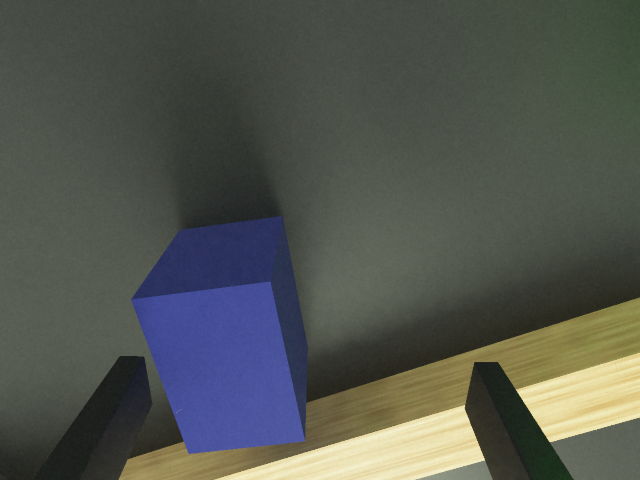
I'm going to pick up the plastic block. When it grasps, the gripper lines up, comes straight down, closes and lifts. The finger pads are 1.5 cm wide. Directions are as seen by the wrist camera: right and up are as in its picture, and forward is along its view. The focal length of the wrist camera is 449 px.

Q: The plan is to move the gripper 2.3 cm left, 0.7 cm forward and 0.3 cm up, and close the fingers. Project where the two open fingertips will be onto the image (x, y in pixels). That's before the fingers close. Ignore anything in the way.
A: [67, 361] and [368, 366]

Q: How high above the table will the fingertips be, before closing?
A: 3.4 cm

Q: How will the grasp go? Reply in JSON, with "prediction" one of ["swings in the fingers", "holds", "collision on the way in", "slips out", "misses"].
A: {"prediction": "holds"}

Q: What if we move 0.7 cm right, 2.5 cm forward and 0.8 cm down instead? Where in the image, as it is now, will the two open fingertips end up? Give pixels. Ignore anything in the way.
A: [204, 382] and [462, 386]

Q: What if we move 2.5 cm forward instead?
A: [181, 354] and [440, 358]
